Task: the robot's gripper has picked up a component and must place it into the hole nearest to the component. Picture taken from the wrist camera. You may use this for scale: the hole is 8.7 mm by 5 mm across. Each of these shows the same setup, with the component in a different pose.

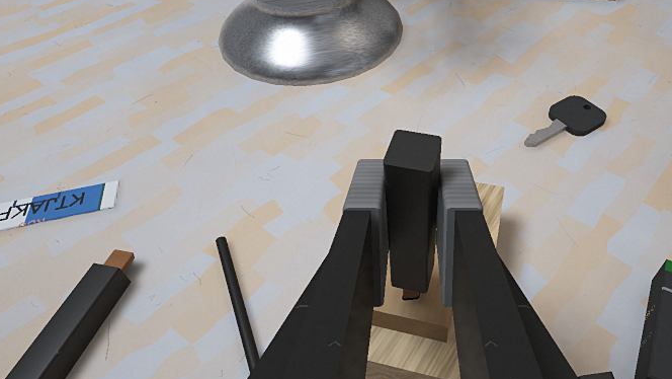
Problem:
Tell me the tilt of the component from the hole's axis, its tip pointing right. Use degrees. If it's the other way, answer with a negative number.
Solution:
0
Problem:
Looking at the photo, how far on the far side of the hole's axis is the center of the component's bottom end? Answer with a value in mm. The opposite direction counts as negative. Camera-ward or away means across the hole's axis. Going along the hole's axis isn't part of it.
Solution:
0
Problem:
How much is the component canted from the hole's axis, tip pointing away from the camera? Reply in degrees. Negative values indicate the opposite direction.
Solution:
0
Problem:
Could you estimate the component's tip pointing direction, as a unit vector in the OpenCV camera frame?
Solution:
[0.00, 0.69, 0.72]

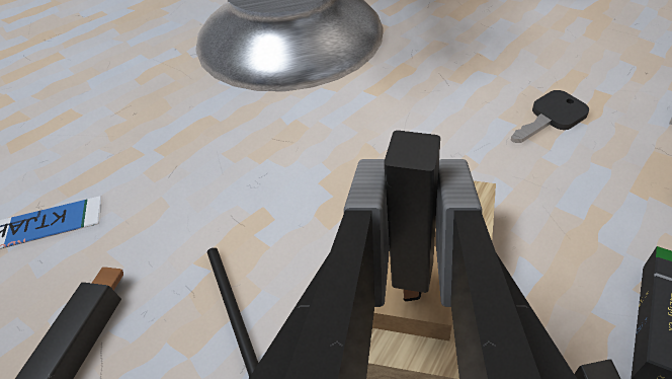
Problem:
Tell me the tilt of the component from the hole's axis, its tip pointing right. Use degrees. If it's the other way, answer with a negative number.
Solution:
0
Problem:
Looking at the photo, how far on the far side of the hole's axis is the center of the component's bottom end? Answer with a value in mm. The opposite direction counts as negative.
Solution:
0
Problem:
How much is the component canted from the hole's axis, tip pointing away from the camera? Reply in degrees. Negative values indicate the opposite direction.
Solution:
0
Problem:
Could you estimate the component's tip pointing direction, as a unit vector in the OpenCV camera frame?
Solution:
[0.00, 0.69, 0.72]

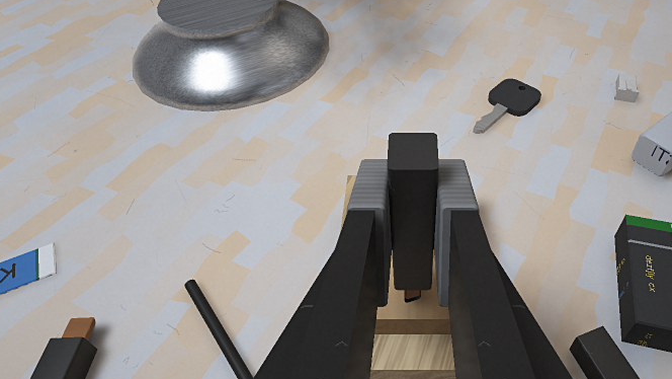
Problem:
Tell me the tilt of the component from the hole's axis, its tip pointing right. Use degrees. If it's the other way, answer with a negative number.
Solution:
0
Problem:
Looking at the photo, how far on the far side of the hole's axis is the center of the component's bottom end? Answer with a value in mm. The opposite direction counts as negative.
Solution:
0
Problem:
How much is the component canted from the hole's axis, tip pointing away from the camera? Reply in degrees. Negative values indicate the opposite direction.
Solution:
0
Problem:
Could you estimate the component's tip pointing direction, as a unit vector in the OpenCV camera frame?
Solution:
[0.00, 0.69, 0.73]

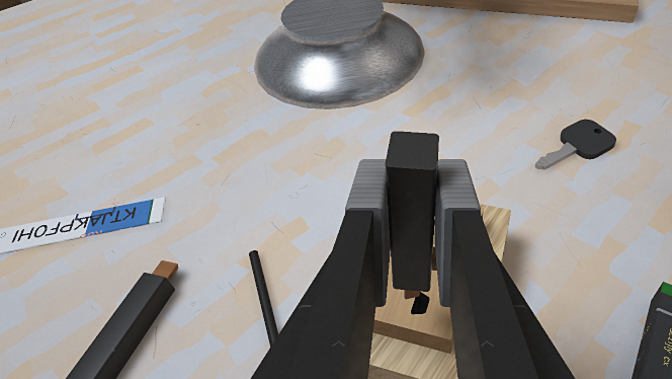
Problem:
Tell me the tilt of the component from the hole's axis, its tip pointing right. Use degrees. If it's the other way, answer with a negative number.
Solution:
-2
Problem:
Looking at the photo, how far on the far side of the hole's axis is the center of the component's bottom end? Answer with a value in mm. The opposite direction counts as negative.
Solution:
-4
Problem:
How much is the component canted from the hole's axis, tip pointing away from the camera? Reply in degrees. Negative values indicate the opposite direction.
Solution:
1
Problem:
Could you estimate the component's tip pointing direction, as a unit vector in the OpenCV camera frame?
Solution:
[0.00, 0.69, 0.72]

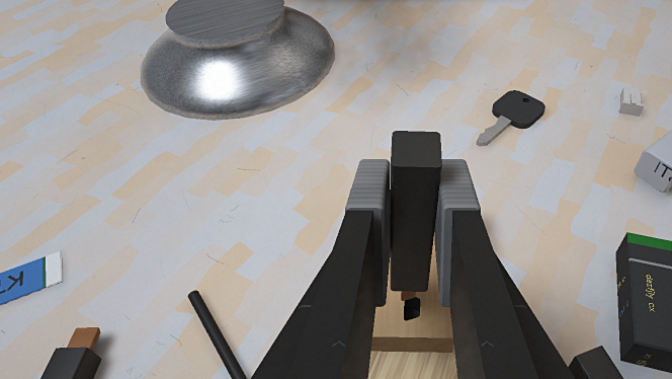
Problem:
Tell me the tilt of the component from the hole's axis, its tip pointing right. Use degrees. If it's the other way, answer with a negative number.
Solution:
-2
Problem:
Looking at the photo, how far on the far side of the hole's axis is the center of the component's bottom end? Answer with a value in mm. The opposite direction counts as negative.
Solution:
2
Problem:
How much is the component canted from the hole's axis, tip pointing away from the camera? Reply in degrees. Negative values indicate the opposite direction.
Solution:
-1
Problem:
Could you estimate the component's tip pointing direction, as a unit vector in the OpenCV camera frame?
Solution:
[-0.04, 0.70, 0.71]

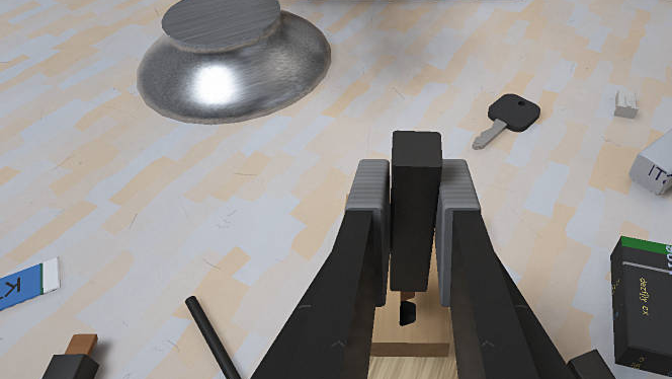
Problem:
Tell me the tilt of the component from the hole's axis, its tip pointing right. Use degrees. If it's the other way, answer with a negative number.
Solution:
-2
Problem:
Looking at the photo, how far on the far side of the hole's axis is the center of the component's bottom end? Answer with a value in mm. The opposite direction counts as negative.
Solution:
3
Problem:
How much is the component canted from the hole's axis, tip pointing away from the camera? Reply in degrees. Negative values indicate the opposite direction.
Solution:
-1
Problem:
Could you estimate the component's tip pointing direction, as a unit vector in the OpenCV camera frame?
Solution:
[-0.04, 0.71, 0.71]

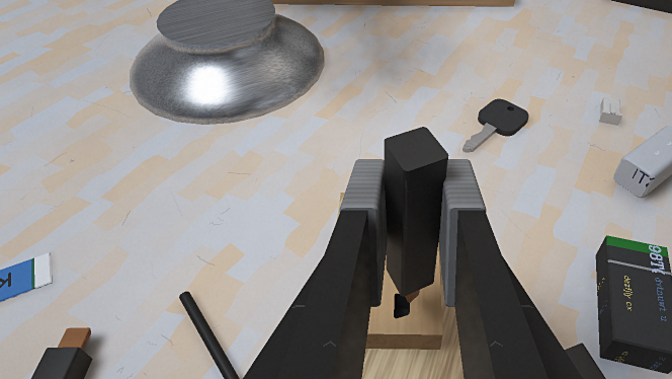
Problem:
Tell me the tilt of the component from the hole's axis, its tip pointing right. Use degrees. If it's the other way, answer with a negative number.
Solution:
0
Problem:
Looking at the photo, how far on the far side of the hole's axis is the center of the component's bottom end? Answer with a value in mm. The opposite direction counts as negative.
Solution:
-1
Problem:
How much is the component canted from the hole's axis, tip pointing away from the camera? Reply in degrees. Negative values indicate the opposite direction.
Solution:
0
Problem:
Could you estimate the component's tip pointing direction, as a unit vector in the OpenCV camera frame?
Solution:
[-0.03, 0.71, 0.71]

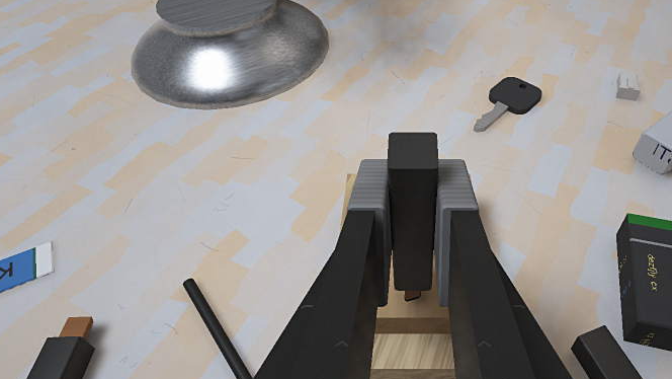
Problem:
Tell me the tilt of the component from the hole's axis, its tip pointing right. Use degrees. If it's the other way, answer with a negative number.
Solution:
0
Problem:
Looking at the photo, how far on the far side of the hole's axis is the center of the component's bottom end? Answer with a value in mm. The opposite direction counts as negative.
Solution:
0
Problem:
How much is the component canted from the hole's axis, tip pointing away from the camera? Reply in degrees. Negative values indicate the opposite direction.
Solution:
0
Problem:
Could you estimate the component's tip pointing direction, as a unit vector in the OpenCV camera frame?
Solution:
[0.00, 0.69, 0.72]
